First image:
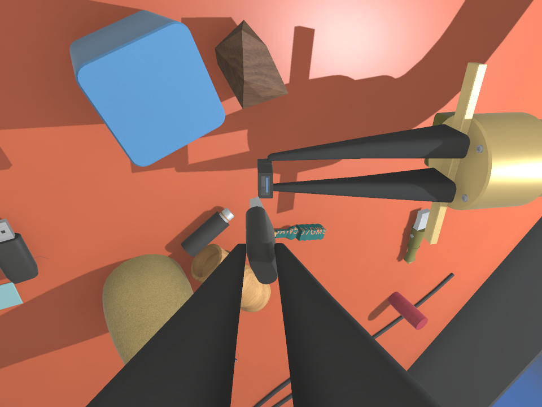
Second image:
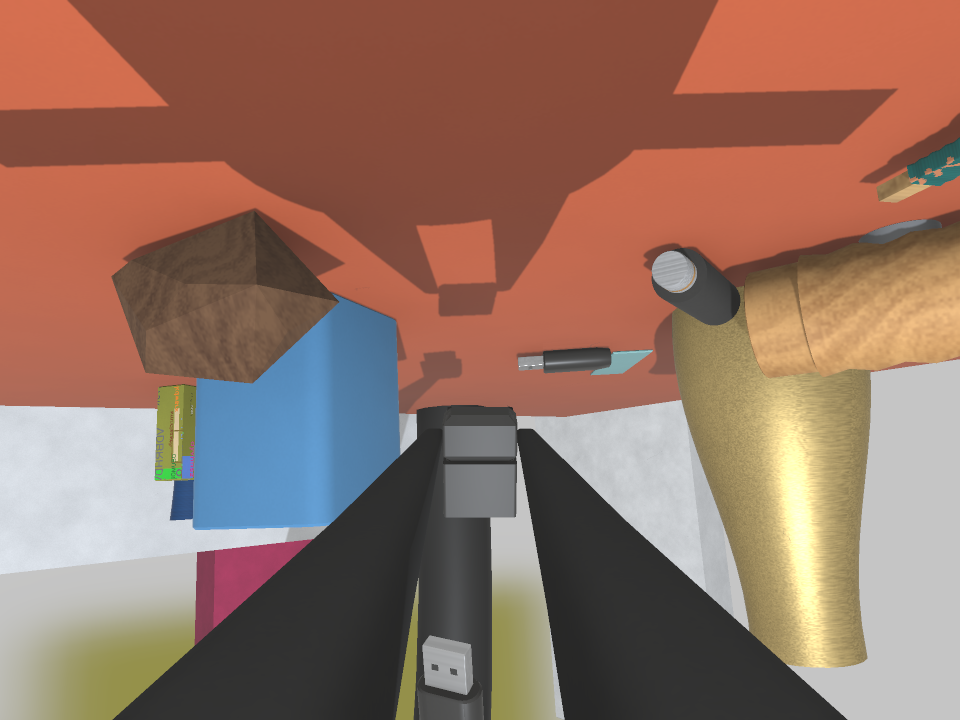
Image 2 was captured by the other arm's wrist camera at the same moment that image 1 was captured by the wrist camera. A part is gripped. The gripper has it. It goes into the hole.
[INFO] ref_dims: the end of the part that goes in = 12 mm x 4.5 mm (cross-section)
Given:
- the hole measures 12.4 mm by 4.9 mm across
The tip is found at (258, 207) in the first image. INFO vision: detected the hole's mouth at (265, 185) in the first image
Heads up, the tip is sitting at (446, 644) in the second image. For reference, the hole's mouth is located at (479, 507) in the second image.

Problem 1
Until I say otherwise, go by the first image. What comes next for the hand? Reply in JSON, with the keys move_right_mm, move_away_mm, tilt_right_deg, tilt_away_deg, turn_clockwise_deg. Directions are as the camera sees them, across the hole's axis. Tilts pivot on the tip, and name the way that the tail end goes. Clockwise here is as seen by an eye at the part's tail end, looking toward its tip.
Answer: {"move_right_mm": 4.0, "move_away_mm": 8.7, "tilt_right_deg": -2, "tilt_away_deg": -3, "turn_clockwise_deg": 21}

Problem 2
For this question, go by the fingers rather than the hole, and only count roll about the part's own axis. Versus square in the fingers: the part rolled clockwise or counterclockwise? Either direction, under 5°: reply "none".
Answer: Counterclockwise

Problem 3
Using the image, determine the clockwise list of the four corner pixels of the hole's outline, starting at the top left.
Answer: (261, 176), (269, 176), (269, 195), (261, 195)

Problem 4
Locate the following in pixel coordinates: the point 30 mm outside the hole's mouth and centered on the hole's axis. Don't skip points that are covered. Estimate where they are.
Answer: (267, 211)

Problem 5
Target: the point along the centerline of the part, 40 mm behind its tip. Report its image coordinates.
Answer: (263, 264)

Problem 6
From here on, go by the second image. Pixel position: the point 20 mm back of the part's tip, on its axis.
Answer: (451, 710)

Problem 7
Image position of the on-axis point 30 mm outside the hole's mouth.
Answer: (479, 618)

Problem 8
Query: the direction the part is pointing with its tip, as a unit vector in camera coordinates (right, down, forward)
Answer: [-0.05, -0.97, -0.22]

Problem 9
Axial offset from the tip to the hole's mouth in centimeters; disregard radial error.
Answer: 4.11 cm

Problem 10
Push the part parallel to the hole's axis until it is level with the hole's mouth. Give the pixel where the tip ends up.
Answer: (444, 499)

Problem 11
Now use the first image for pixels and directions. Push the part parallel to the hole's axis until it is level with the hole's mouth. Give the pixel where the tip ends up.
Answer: (258, 172)

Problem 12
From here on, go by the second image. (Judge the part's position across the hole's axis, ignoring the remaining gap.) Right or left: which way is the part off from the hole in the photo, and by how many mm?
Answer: Left, 8.5 mm

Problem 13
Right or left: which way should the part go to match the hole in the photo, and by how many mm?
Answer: Right, 8.5 mm
